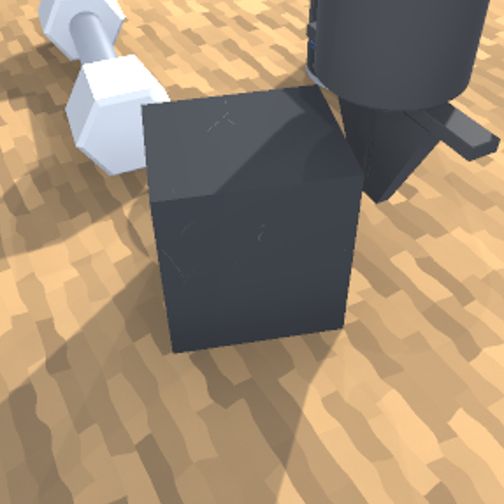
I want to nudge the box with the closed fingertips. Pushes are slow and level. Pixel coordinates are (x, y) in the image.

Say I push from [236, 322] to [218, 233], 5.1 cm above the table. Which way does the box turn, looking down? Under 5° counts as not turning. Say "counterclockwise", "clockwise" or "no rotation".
clockwise
